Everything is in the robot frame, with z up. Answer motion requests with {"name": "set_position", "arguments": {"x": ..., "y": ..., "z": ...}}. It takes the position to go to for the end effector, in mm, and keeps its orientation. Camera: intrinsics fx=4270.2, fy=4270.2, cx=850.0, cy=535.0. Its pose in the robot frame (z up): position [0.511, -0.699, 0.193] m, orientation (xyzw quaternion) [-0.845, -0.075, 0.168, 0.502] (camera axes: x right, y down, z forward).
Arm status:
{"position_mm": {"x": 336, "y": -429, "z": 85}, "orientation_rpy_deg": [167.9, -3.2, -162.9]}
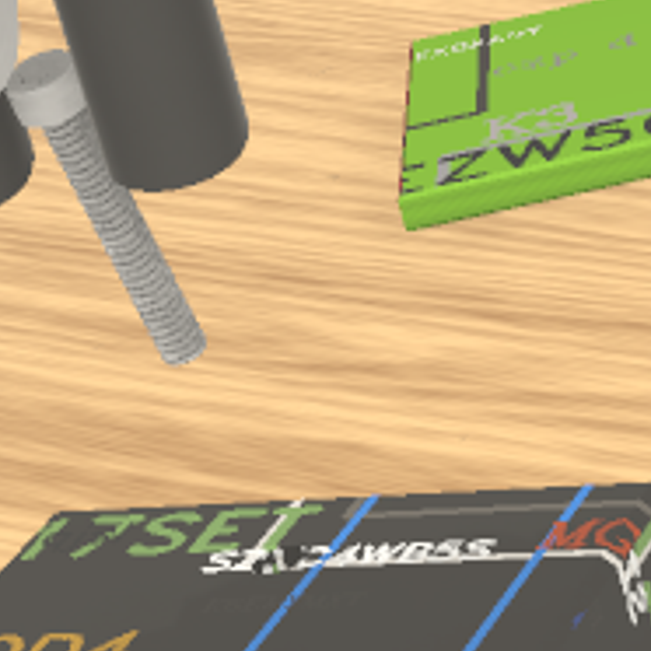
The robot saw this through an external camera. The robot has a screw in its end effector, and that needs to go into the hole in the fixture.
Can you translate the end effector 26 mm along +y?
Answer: {"name": "set_position", "arguments": {"x": 336, "y": -403, "z": 85}}
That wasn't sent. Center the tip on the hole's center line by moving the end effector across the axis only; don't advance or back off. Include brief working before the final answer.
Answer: Now at {"x": 336, "y": -429, "z": 85}
Move by {"x": 1, "y": 3, "z": 0}
x: 336 + 1 = 337
y: -429 + 3 = -426
z: 85 + 0 = 85
So: {"name": "set_position", "arguments": {"x": 337, "y": -426, "z": 85}}
